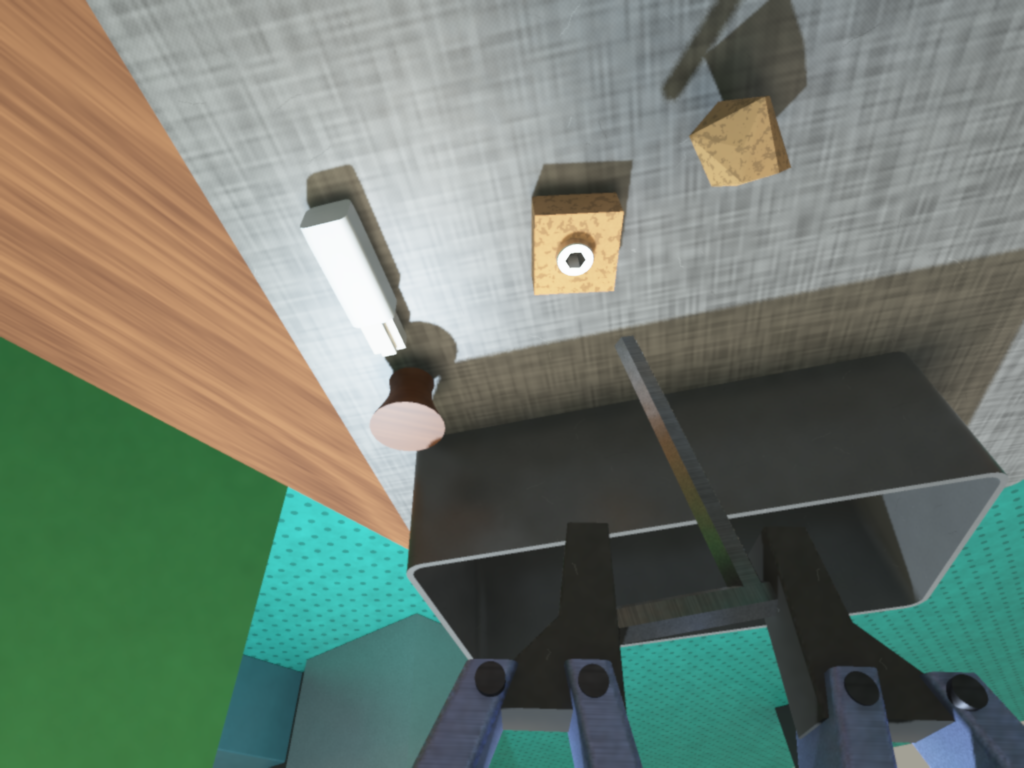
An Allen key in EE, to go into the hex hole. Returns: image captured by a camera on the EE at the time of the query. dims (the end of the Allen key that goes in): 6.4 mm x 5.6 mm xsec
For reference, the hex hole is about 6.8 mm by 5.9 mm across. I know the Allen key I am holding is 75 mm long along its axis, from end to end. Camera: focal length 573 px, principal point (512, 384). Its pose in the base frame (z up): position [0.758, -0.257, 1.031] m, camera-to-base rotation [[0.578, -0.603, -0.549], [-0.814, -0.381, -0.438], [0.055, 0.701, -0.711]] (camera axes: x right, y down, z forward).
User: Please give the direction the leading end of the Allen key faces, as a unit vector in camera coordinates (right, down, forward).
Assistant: [-0.17, -0.68, 0.71]
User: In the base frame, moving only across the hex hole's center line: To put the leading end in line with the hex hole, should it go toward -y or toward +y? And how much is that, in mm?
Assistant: +y, 8.0 mm
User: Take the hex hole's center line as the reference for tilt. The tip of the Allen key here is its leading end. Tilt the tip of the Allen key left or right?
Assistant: Right
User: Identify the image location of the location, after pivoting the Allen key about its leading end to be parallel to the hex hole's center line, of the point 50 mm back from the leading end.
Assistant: (673, 503)
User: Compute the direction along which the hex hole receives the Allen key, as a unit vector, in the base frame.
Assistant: [0.00, 0.00, -1.00]
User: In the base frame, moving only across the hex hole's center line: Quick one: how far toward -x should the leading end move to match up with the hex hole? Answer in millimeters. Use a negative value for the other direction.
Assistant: 3.3
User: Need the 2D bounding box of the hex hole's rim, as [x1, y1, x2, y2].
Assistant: [565, 251, 585, 268]
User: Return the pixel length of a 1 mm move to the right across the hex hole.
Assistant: 3.3
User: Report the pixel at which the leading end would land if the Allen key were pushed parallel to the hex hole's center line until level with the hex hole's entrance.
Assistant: (601, 264)
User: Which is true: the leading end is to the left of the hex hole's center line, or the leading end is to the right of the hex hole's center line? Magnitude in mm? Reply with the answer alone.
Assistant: right, 7.4 mm
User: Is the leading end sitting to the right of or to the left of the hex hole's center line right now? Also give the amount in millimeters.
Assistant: right, 7.4 mm
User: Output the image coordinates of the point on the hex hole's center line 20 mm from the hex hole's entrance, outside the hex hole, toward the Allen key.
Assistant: (584, 298)
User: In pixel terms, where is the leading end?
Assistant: (625, 343)
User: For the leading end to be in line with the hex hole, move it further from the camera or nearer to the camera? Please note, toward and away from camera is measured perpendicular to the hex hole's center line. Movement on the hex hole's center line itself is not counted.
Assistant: nearer
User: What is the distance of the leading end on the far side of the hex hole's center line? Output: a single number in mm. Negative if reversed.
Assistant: 4.4
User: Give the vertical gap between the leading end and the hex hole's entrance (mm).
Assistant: 37.7 mm
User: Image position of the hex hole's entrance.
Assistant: (575, 260)
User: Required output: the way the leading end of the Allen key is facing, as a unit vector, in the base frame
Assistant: [-0.08, 0.09, -0.99]
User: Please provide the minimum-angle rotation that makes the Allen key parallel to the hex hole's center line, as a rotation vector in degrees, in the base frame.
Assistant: [-5, -5, 0]
